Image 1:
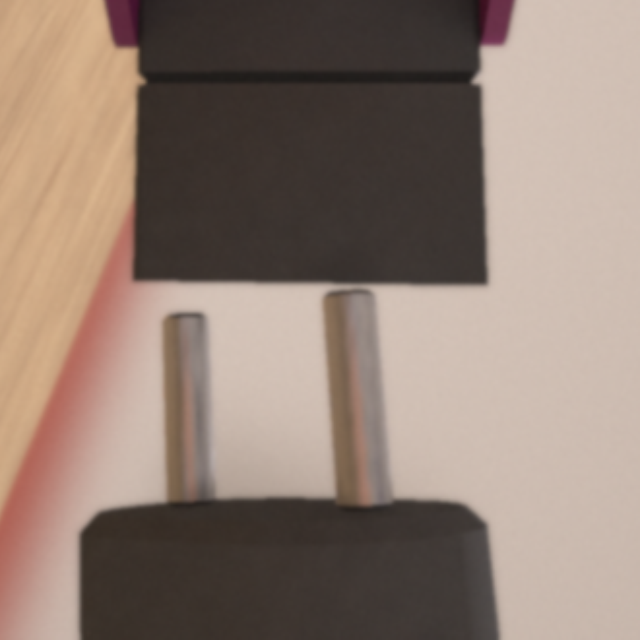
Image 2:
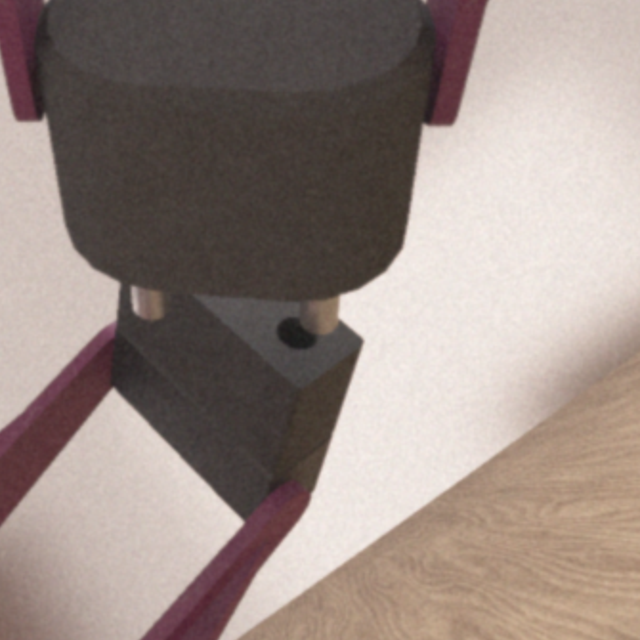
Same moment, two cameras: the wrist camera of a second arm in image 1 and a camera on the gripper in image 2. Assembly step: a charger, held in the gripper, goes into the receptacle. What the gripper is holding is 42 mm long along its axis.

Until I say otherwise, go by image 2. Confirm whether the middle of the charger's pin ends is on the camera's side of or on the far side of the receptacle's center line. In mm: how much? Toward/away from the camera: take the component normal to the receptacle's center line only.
6.4 mm to the camera's side
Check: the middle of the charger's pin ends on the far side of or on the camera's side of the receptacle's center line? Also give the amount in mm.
6.4 mm to the camera's side
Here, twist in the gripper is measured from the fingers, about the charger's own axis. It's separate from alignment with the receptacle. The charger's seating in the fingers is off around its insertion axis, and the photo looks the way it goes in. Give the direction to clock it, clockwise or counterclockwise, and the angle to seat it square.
counterclockwise, 5°
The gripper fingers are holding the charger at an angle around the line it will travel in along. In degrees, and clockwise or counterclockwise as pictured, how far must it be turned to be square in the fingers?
5 degrees, counterclockwise
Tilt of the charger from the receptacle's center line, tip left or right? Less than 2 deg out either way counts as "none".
Right
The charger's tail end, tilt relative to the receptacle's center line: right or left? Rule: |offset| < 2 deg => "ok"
Left
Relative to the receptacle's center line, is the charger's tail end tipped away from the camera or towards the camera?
Towards
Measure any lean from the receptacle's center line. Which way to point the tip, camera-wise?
Toward the camera.
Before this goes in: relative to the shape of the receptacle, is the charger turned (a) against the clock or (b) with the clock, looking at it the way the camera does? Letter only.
a
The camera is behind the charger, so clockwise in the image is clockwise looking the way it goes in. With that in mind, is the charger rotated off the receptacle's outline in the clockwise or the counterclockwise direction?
It's rotated off in the counterclockwise direction.
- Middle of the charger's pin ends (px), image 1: (261, 303)
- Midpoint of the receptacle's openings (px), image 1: (308, 282)
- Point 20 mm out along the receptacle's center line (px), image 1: (309, 517)
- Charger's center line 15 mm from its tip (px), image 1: (271, 490)
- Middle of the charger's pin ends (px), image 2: (234, 314)
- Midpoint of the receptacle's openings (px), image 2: (239, 283)
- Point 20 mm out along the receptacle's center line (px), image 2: (265, 158)
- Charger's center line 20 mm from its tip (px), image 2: (232, 191)
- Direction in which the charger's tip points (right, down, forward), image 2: [0.08, 0.72, 0.69]
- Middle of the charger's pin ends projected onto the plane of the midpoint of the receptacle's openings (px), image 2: (232, 323)
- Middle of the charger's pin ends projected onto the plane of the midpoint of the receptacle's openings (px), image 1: (261, 283)
